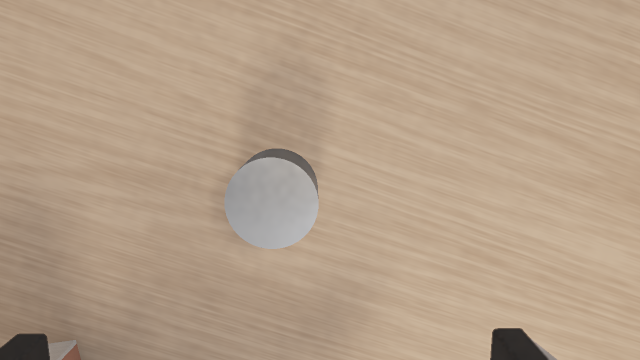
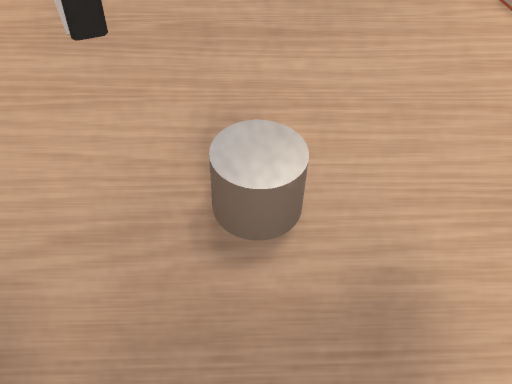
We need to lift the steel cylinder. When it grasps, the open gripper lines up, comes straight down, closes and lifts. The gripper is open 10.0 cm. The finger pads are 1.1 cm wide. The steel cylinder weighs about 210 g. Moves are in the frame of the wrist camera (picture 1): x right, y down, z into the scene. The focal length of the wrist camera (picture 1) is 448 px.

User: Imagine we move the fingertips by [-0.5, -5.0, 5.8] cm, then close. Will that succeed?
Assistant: No.

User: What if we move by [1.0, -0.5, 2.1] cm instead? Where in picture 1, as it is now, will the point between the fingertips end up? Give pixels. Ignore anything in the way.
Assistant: [316, 310]
